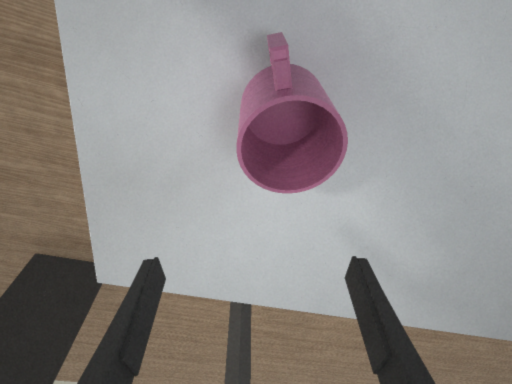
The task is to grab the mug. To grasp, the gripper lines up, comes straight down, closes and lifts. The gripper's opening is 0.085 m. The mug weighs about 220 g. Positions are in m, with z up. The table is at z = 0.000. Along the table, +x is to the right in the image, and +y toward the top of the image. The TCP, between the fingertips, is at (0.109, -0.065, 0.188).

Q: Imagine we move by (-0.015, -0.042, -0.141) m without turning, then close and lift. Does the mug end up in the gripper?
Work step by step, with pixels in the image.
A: Open fingertips: (195, 170) and (283, 170)
Their height above the table: 0.047 m
Way in: a finger hits the mug at (288, 189).
Answer: No
